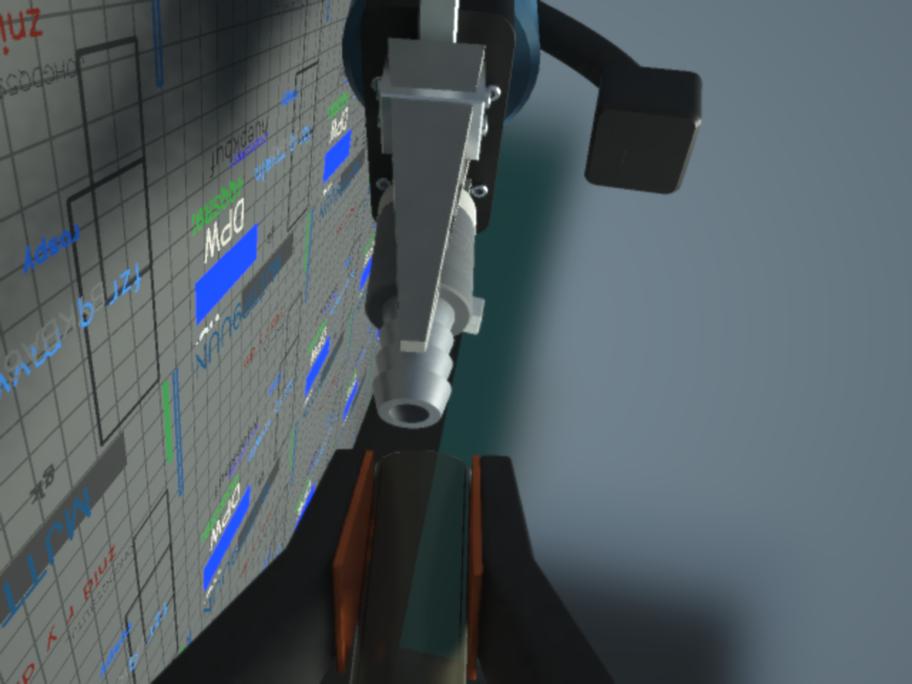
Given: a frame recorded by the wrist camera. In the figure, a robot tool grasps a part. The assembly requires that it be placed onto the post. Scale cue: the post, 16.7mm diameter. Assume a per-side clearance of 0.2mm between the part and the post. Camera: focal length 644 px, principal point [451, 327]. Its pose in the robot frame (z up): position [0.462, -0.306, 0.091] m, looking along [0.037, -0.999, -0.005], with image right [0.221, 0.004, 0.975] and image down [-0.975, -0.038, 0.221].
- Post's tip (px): [409, 413]
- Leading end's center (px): [423, 469]
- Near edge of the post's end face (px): [410, 398]
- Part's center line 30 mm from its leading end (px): [411, 633]
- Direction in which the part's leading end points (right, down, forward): [0.04, -0.82, 0.57]
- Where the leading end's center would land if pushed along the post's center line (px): [426, 421]
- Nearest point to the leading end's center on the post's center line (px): [405, 462]
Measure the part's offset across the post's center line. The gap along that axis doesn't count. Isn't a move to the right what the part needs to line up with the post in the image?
No
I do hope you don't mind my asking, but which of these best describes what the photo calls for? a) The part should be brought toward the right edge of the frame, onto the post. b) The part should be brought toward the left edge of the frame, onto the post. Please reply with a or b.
b
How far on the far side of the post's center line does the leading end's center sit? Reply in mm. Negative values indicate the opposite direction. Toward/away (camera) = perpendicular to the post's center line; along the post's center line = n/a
2.8
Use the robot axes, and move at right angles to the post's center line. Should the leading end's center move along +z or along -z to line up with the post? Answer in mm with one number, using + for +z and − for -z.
-3.8
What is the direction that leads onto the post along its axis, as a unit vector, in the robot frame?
[0.83, -0.54, -0.14]
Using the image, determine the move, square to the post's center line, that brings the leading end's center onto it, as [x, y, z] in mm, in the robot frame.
[1.0, 2.5, -3.8]
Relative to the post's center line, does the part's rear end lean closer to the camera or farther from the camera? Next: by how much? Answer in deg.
0 degrees
